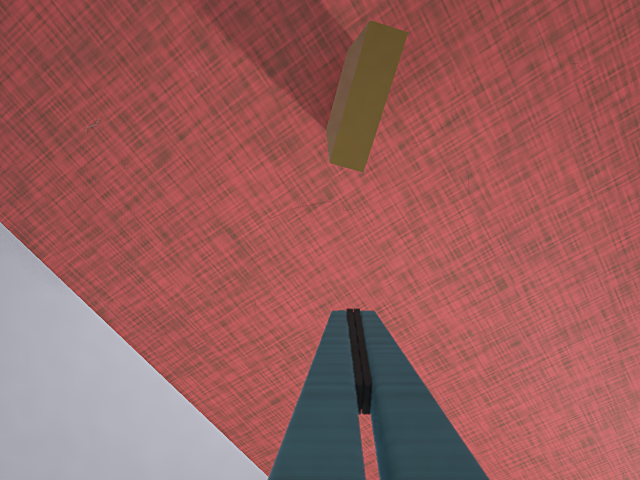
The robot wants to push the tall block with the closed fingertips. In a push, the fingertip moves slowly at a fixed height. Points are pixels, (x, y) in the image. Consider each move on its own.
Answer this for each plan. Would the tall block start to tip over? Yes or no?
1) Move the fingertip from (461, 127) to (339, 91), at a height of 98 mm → Yes
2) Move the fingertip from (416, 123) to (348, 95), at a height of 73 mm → Yes
